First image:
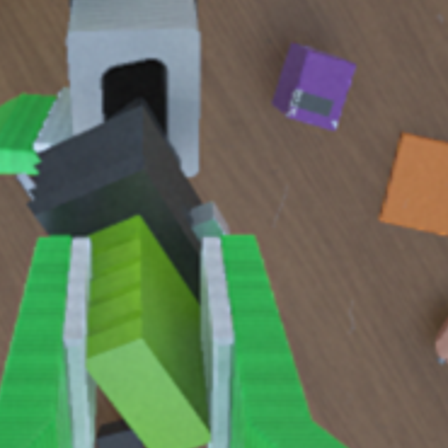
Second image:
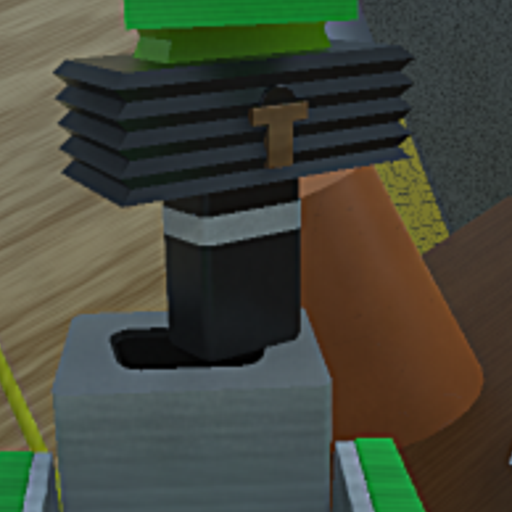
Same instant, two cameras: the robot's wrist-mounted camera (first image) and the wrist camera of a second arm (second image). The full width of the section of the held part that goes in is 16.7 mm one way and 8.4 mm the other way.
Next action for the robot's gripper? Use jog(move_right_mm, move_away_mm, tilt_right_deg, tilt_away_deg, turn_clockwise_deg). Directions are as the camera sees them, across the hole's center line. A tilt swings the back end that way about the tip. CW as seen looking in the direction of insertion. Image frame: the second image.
jog(-6.4, -1.5, 0, 0, 27)
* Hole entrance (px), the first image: x=135, y=107
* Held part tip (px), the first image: x=143, y=136
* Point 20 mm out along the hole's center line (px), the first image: x=135, y=174
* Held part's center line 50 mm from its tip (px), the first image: x=148, y=357
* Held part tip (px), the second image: x=239, y=338
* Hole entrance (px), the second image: x=189, y=346
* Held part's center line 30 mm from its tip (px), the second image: x=234, y=103
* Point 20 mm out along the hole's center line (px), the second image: x=183, y=191
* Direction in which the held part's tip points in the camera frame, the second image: [0.04, 0.97, 0.25]
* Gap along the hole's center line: 0.2 mm
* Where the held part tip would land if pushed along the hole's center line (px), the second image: x=239, y=339
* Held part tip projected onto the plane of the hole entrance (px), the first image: x=143, y=136
